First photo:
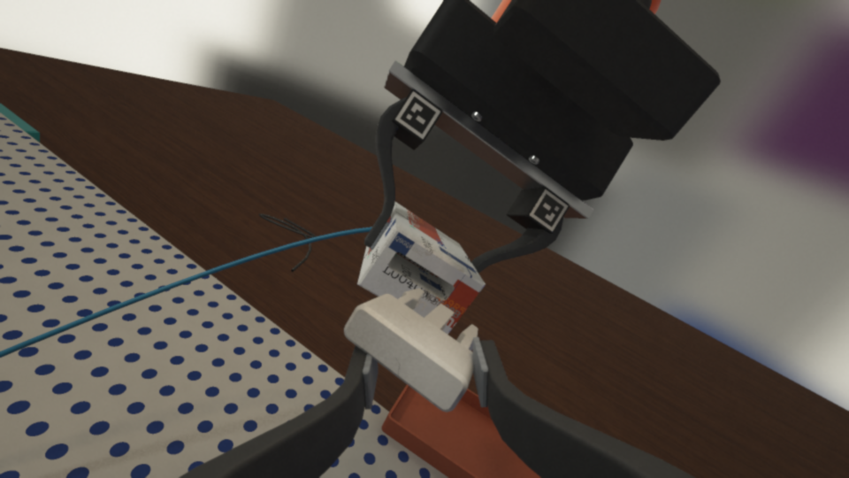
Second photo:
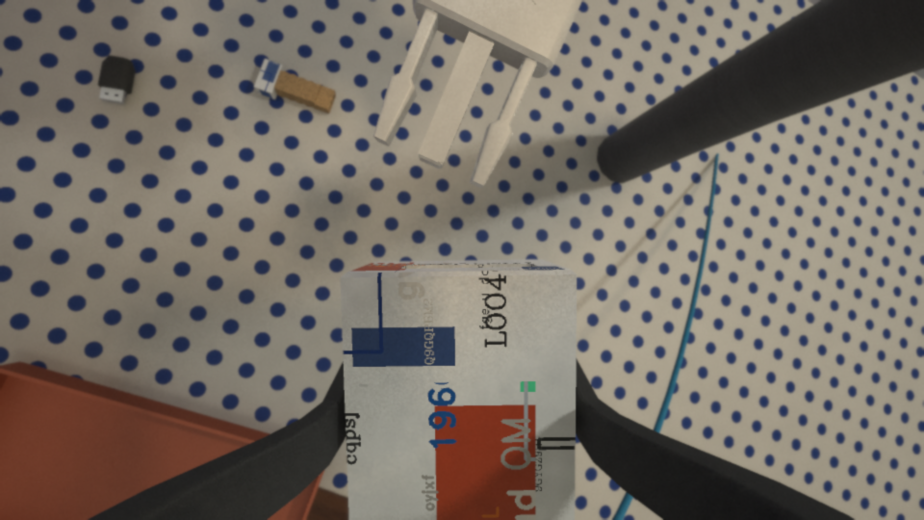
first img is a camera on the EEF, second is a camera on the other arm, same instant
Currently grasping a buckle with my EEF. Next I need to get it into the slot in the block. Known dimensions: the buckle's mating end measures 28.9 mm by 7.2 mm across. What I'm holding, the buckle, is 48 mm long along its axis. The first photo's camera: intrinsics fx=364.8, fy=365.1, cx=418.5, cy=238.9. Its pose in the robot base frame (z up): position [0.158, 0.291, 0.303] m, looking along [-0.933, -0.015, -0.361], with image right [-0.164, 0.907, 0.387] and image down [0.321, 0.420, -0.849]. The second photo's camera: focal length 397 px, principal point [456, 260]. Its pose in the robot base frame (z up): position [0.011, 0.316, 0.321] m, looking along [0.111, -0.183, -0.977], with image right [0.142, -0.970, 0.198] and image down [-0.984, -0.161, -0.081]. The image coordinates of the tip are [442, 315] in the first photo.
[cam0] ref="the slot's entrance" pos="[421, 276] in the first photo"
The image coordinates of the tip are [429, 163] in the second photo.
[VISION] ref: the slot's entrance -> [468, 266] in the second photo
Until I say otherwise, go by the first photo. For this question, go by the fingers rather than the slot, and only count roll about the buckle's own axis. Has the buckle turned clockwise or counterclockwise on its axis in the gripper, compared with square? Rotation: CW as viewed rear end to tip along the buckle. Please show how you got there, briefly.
Across its tip, its midline runs from [413, 295] to [473, 336]
Square in the fingers, that would run from [408, 314] to [478, 317]
So it's rolled about 33° clockwise
Final answer: Clockwise

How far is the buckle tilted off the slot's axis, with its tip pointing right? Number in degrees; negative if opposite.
15

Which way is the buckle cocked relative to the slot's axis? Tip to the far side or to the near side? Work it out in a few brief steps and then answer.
Tip at [442, 315]
30 mm back along its center line: [421, 338]
If it were straight, that would be at [456, 364]
The difference has a component of 29.1 px to the near side
At about 3.08 px/mm, that's 29.1 / 3.08 = 9.4 mm
Its rear end leans asin(9.4 / 30) = 18° that way, so its tip points to the far side
Final answer: Far side

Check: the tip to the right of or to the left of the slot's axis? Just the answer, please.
Right

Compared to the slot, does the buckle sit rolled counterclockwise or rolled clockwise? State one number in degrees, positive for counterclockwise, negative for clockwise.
4

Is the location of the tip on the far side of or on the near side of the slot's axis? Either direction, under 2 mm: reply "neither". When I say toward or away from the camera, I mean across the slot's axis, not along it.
Far side

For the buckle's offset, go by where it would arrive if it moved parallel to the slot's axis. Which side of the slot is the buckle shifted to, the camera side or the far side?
The far side, 7.5 mm.
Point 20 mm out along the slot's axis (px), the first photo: [425, 296]
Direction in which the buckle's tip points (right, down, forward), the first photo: [0.27, -0.01, 0.96]
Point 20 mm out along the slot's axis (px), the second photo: [467, 175]
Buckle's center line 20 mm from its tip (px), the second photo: [465, 78]
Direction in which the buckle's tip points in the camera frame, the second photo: [-0.40, 0.91, 0.08]
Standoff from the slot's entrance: 23.1 mm
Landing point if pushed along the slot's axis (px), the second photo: [431, 265]
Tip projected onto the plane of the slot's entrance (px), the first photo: [435, 290]
